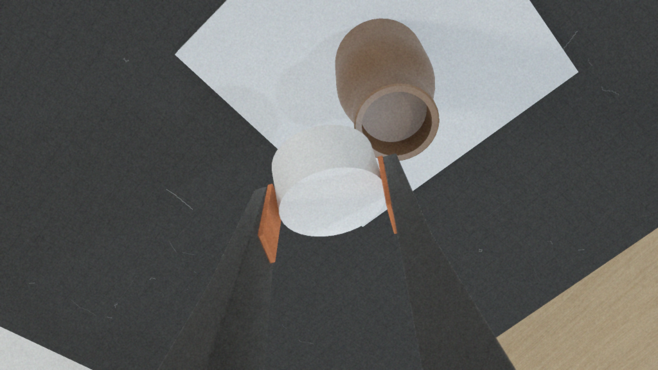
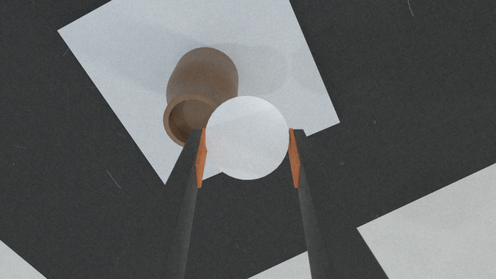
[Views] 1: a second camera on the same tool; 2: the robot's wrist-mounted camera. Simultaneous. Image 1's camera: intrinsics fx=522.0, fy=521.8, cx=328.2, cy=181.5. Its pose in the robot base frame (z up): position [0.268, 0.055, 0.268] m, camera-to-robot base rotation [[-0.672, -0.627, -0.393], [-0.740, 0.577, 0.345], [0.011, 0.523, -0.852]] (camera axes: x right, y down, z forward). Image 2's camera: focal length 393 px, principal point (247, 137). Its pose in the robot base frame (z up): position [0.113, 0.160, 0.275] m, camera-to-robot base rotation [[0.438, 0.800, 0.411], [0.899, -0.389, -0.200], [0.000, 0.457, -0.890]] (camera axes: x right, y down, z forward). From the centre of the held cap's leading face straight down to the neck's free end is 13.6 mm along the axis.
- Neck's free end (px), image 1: (396, 124)
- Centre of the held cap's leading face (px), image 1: (322, 161)
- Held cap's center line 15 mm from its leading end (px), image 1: (330, 191)
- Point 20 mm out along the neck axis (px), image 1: (403, 148)
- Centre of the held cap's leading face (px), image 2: (250, 133)
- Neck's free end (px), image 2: (193, 123)
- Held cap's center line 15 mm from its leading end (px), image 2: (247, 136)
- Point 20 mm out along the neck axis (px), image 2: (189, 140)
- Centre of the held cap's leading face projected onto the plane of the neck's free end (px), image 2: (250, 122)
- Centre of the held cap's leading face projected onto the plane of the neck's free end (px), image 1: (322, 145)
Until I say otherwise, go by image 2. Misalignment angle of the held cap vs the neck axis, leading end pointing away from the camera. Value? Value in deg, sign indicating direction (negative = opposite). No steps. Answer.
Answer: 20
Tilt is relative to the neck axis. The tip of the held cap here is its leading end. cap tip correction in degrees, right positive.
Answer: -8
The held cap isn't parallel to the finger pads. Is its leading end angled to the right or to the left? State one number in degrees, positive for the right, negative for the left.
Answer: 5
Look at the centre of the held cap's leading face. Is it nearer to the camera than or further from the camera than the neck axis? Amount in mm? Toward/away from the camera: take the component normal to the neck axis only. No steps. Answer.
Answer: 5.0 mm nearer
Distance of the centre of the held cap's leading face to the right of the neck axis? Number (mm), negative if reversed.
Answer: 30.3
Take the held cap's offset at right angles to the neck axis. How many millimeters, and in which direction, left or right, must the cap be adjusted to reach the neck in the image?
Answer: 30.3 mm, left
